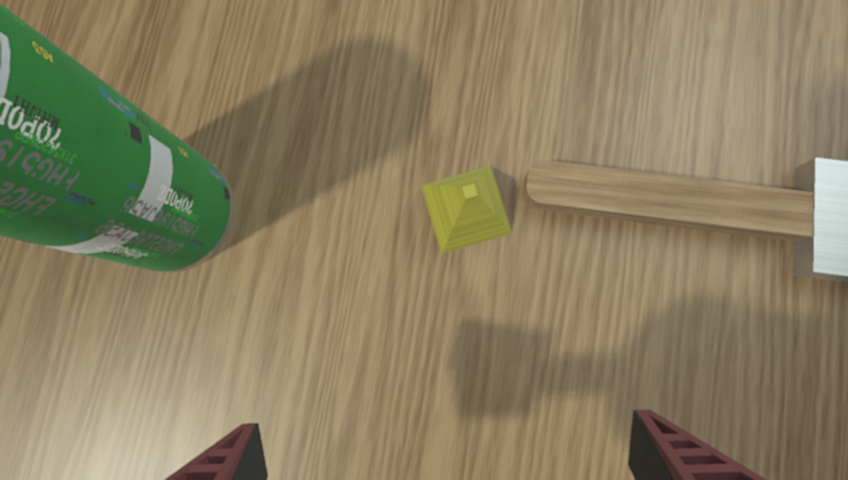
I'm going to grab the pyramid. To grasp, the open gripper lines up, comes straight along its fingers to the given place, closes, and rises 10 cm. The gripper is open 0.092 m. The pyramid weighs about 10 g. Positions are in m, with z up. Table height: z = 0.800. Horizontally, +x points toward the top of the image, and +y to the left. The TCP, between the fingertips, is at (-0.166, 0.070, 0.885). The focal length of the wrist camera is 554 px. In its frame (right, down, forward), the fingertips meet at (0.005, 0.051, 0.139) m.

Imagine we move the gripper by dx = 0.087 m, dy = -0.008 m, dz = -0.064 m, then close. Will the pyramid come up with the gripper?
Yes
